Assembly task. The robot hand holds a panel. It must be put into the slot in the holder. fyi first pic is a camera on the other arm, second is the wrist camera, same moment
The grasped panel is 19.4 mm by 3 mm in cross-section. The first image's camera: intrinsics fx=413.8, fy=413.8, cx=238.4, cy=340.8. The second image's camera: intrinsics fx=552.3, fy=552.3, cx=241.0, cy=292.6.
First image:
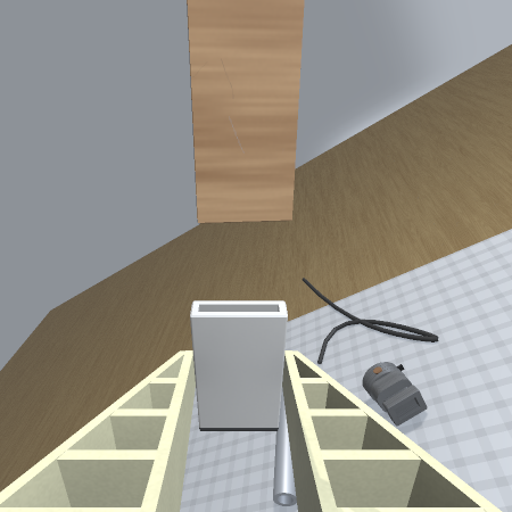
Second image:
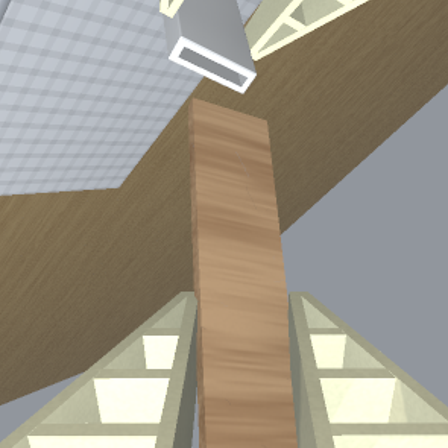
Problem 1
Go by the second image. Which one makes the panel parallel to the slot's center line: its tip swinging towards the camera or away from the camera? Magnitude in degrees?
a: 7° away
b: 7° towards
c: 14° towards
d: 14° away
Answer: a
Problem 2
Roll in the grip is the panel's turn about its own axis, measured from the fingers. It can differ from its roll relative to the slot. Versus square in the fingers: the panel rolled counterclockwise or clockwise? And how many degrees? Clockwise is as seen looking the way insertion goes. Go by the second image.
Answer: Clockwise, 27°
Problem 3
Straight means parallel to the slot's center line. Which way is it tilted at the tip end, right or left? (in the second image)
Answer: right
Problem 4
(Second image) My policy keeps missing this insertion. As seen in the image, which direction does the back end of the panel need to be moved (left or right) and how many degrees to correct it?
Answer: Right, 6 degrees
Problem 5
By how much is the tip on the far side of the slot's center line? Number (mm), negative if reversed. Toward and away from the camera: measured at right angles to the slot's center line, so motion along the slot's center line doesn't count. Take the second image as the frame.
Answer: -3.1
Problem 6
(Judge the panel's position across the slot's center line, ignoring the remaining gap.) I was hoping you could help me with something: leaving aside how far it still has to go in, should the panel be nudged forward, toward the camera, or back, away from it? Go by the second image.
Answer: back
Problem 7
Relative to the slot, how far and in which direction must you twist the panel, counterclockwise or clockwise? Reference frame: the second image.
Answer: Twist it 8° clockwise.
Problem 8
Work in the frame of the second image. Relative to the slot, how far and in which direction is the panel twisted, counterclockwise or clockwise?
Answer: It's twisted 8° counterclockwise.
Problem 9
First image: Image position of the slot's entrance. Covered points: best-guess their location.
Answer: x=238, y=307
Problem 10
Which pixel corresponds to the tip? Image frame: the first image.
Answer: x=244, y=220
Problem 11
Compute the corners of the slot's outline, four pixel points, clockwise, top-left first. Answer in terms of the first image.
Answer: x=199, y=304, x=278, y=304, x=279, y=311, x=198, y=311
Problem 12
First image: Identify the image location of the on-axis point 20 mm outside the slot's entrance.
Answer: x=238, y=229
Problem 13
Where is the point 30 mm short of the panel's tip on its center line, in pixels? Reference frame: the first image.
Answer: x=245, y=43
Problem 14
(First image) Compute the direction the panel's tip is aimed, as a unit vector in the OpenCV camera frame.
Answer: [0.00, 0.89, 0.46]
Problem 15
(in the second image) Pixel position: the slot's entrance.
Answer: x=214, y=67
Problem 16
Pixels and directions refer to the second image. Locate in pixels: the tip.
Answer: x=228, y=113
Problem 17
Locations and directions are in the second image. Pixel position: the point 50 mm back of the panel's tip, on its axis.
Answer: x=242, y=303
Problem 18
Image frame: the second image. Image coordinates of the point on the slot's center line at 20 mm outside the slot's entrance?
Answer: x=224, y=116
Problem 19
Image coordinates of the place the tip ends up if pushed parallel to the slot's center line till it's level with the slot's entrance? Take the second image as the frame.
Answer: x=216, y=56
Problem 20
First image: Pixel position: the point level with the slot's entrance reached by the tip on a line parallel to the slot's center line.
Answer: x=243, y=314
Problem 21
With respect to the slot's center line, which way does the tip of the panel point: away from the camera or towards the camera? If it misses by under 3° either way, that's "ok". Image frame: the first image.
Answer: Towards
